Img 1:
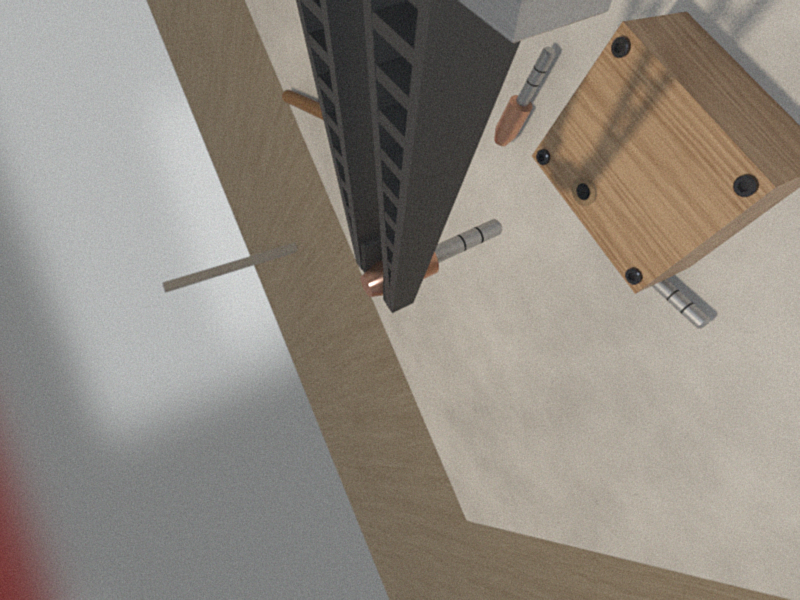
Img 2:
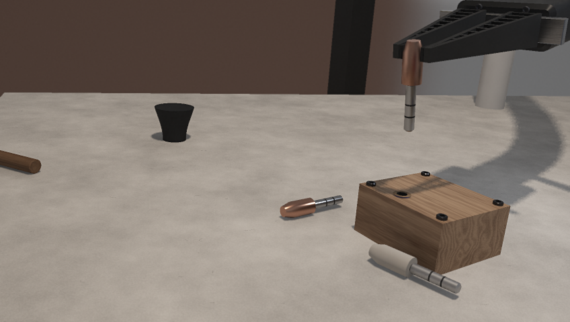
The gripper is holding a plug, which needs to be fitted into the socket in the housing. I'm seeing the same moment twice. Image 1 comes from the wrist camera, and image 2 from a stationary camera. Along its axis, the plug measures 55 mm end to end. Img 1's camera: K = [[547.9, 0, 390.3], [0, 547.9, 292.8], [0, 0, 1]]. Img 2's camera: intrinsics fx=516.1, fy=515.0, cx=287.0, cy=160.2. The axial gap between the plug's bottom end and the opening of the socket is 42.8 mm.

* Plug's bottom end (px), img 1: (498, 225)
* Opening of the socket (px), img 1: (583, 191)
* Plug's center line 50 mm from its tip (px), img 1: (379, 280)
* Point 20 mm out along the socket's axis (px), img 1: (546, 204)
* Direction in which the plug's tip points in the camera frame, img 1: [0.86, -0.40, 0.31]
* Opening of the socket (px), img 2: (402, 194)
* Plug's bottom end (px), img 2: (408, 130)
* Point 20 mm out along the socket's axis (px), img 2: (406, 164)
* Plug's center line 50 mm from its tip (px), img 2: (413, 49)
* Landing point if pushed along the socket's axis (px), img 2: (399, 194)
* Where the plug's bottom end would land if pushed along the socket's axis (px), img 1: (580, 197)
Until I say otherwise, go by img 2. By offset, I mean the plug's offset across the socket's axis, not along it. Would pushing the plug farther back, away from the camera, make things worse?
No
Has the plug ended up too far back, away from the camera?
No
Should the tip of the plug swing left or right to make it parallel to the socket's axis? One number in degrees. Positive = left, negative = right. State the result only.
4
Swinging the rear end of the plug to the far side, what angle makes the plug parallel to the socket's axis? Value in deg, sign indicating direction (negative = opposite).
7
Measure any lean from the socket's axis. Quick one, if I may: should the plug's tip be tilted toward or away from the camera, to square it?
Toward
